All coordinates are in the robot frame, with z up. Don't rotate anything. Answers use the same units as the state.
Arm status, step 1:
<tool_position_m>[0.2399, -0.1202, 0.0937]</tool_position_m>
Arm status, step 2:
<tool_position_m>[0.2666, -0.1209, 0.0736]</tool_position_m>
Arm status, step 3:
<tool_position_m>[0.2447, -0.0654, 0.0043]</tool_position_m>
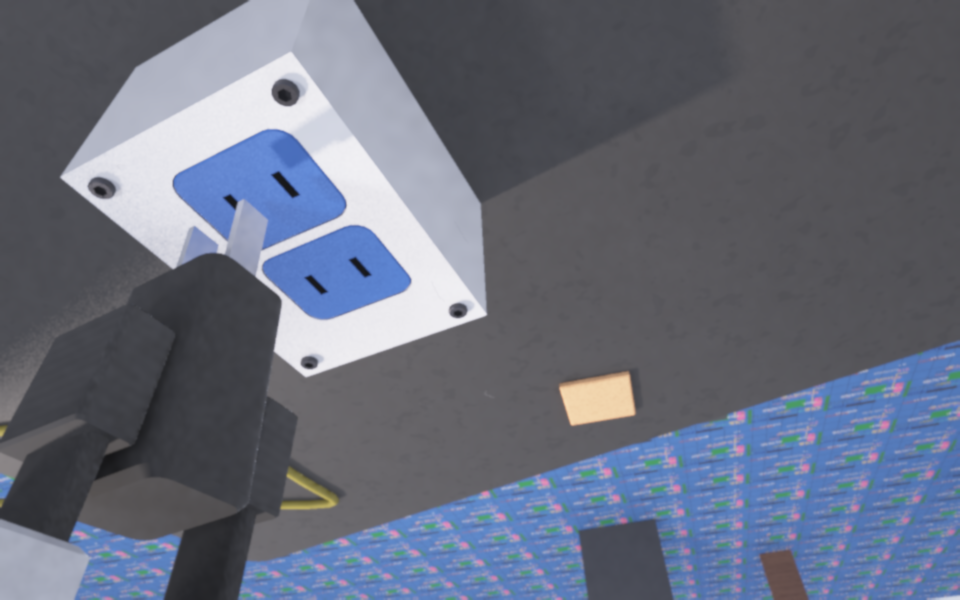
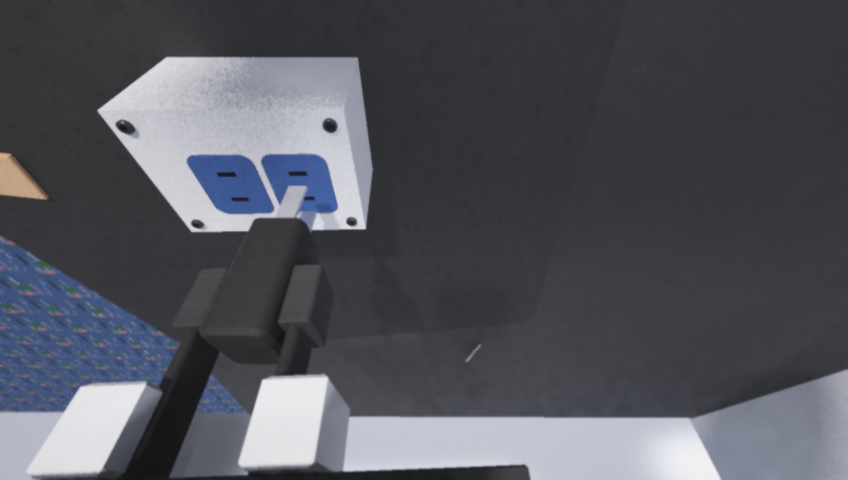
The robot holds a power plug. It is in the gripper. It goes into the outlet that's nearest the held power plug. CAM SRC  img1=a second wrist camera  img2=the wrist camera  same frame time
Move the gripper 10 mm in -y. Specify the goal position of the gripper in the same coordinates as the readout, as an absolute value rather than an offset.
[0.2447, -0.0754, 0.0043]

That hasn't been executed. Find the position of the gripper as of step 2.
[0.2666, -0.1209, 0.0736]

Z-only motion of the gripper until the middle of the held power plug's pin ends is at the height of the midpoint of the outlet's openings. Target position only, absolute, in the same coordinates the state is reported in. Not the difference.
[0.2447, -0.0654, -0.0065]
